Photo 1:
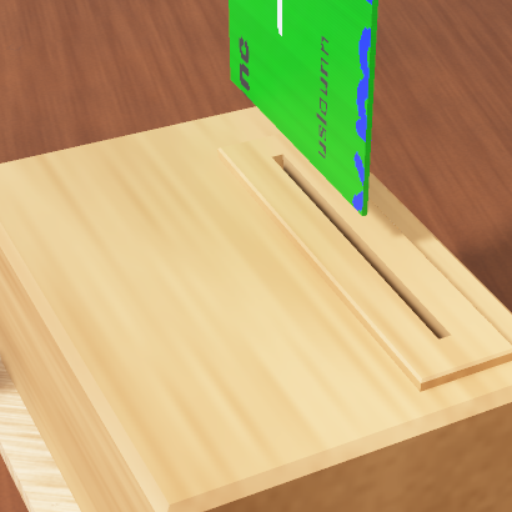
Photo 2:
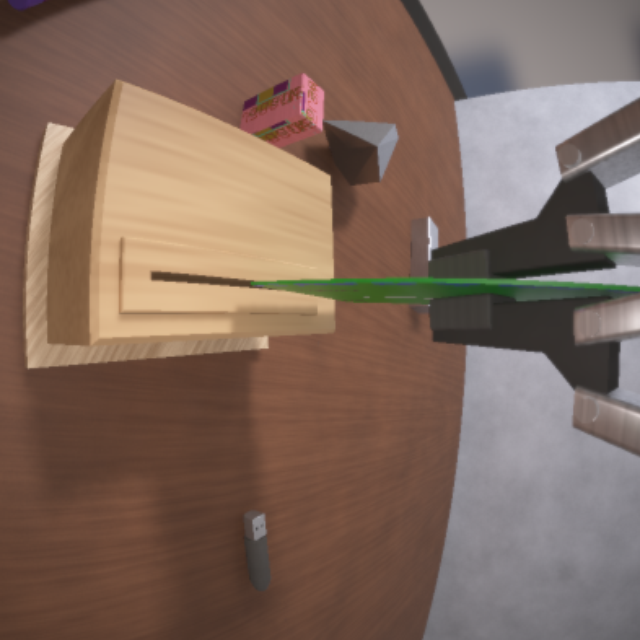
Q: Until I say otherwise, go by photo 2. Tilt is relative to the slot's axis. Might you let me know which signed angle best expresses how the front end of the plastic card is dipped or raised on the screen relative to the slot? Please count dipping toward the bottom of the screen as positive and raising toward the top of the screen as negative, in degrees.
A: -4.1°
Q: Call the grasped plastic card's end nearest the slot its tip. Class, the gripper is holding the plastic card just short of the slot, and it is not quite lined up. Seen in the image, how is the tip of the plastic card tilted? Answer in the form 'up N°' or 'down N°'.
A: up 4.1°
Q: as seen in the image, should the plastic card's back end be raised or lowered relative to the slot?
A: it should be raised.
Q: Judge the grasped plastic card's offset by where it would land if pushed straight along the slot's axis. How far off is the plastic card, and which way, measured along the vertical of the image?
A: 5.1 mm toward the bottom
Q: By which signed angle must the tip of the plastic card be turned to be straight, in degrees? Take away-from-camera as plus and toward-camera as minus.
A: +2.6°
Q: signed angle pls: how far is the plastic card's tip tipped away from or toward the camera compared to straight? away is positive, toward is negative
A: -2.6°
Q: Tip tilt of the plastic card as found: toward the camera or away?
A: As found, the tip is tilted 2.6° toward the camera.
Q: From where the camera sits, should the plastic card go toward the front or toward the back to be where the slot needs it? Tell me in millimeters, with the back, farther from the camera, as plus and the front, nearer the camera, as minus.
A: -24.4 mm
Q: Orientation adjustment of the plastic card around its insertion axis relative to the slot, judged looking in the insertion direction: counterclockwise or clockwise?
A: counterclockwise
